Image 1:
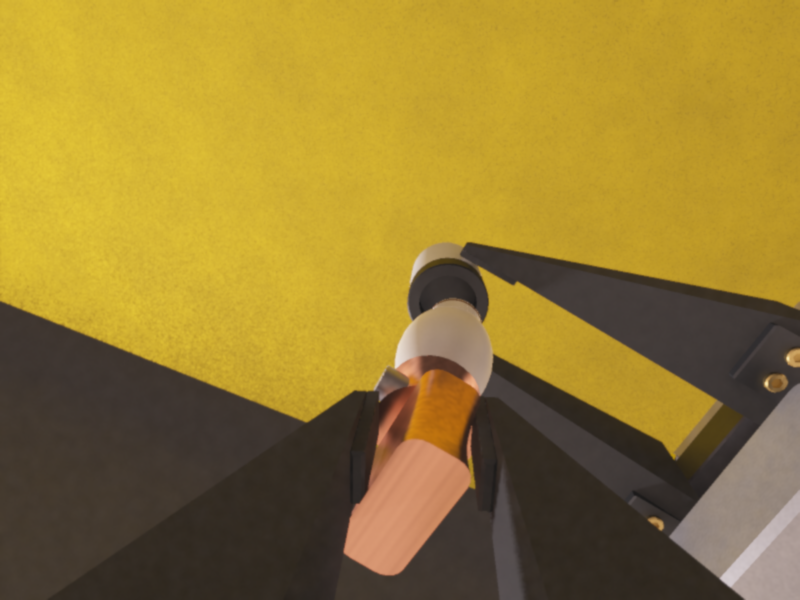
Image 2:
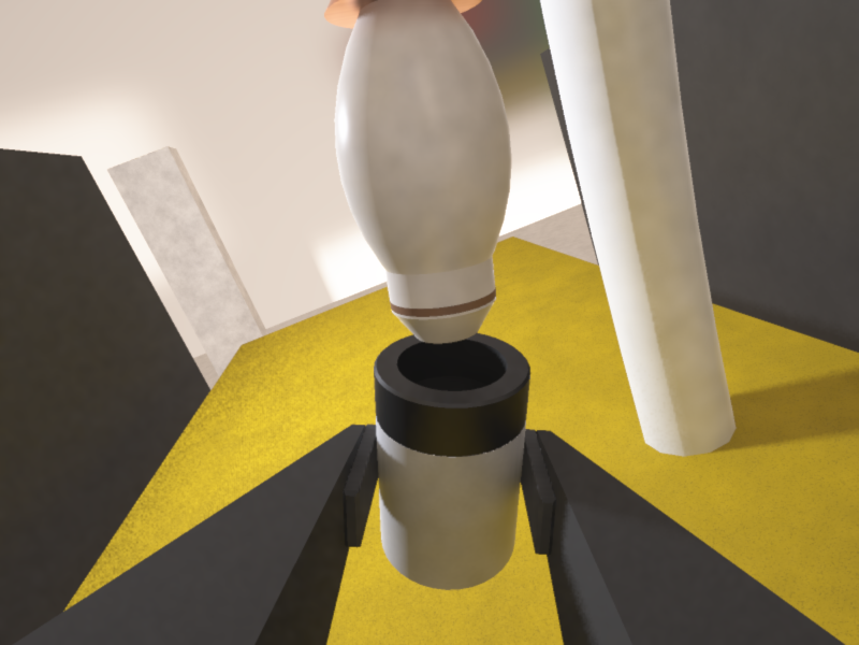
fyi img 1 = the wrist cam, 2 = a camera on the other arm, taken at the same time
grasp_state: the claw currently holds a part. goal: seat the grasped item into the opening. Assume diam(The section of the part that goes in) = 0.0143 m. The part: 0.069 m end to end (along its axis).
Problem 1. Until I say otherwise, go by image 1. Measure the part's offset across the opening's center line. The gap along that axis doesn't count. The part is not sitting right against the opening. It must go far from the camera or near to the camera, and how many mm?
Near to the camera, by 2.2 mm.
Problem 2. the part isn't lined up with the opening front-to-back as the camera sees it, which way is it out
back, away from the camera
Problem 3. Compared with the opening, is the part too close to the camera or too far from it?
Too far
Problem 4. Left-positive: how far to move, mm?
1.9 mm
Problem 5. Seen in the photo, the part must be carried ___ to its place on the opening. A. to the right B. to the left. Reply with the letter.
B
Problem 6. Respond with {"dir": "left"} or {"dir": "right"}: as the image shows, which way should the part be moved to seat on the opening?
{"dir": "left"}
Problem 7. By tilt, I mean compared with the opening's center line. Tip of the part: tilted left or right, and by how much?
Right by 9°
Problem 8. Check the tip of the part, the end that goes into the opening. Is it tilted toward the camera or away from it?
Toward the camera
